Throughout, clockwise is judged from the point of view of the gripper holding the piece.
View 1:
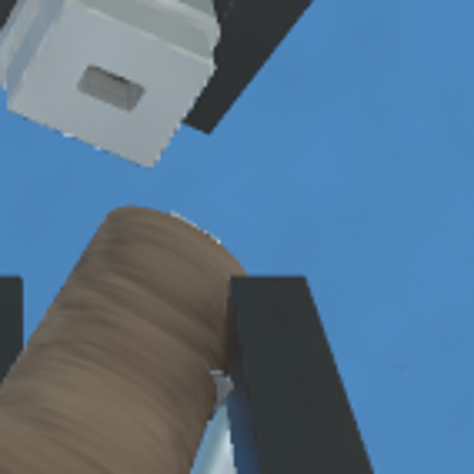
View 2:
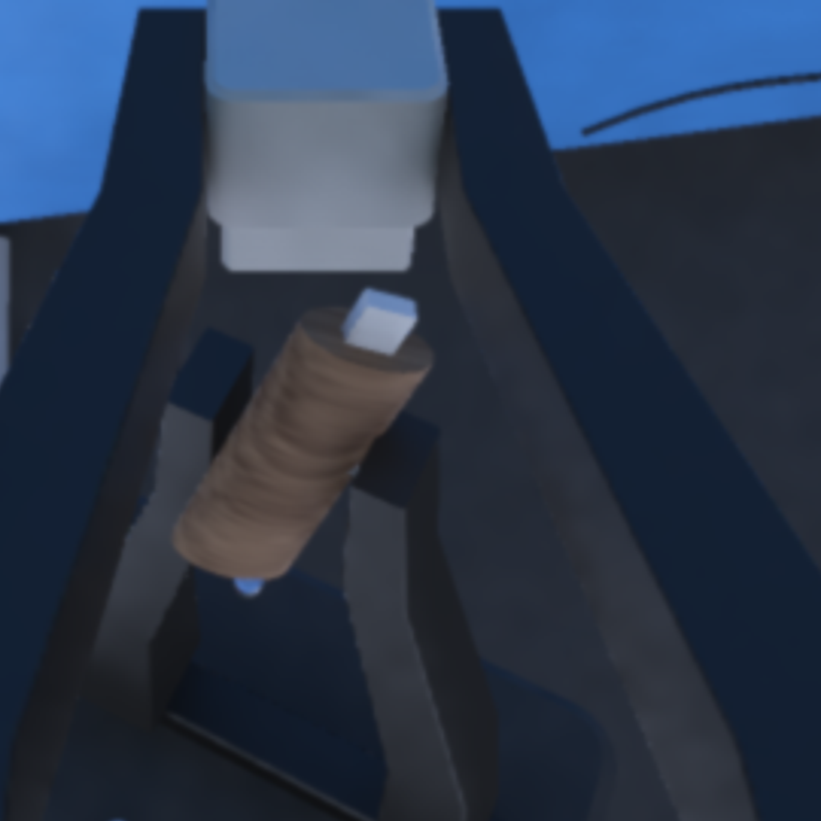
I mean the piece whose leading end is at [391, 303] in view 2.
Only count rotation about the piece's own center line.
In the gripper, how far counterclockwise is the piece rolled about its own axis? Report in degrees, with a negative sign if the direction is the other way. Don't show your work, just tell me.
-28
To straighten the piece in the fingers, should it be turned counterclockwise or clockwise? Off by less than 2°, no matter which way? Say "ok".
Counterclockwise
